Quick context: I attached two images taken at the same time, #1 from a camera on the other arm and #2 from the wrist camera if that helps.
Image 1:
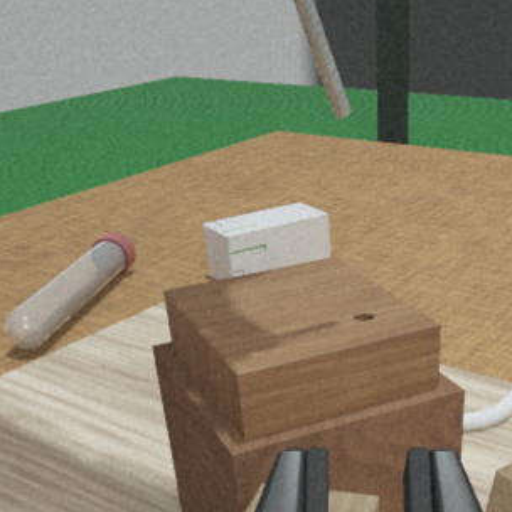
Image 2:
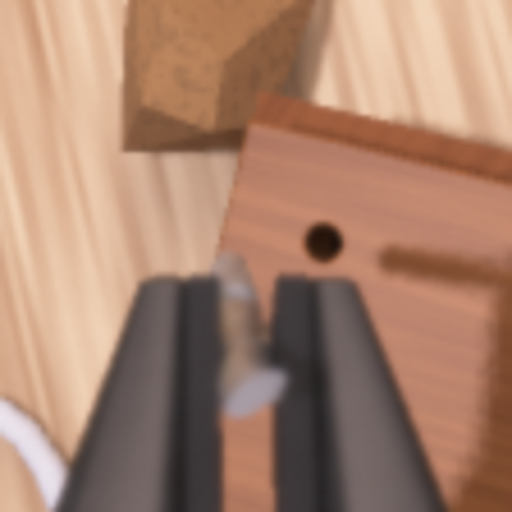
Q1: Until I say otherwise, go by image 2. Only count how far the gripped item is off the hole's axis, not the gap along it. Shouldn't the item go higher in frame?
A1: Yes
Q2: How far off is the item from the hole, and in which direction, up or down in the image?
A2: 3 mm down
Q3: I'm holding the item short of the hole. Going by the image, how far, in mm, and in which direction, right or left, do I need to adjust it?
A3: 2 mm, left
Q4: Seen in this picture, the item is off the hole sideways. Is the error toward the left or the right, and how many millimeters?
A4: Toward the right, 2 mm
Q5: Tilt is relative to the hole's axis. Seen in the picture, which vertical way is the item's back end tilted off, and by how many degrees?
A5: Down, 5.6°
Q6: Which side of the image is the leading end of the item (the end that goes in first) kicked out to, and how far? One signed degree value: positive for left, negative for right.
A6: 18.8°
